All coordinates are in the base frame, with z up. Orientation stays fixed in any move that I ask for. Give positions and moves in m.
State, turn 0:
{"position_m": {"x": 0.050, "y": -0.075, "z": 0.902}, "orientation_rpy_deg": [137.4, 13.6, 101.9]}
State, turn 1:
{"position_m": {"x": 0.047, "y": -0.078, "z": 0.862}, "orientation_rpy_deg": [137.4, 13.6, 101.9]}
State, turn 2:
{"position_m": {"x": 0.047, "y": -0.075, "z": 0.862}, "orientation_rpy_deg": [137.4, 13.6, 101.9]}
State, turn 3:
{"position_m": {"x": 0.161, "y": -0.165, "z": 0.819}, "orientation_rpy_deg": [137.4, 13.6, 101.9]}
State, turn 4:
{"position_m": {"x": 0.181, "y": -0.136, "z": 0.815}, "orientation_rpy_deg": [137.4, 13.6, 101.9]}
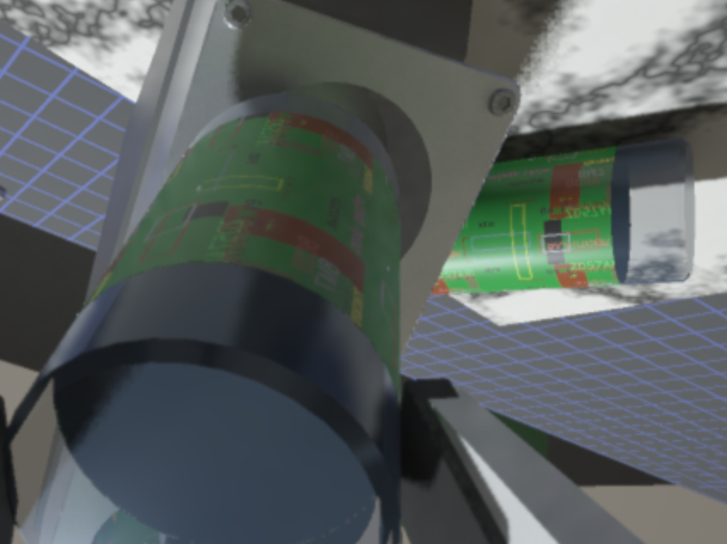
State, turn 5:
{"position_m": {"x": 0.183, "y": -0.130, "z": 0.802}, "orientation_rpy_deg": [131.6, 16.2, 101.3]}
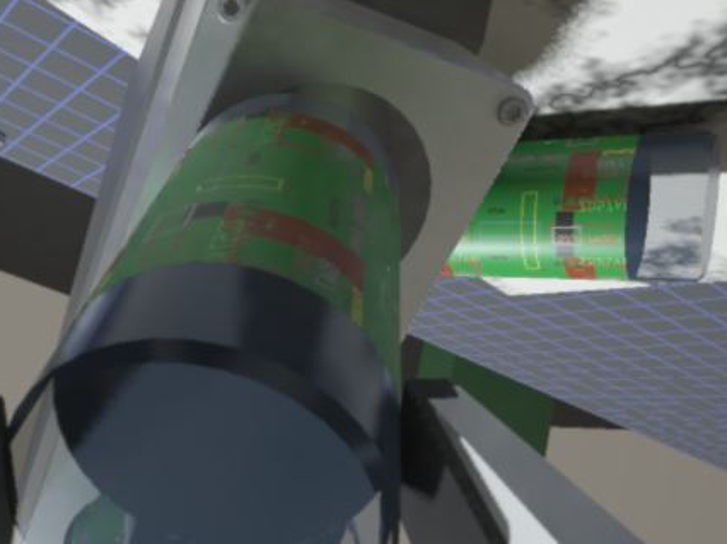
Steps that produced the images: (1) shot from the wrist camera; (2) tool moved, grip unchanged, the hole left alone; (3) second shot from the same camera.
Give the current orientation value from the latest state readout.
[131.6, 16.2, 101.3]
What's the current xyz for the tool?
{"x": 0.183, "y": -0.130, "z": 0.802}
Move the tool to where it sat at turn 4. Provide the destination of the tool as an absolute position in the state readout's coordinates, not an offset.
{"x": 0.181, "y": -0.136, "z": 0.815}
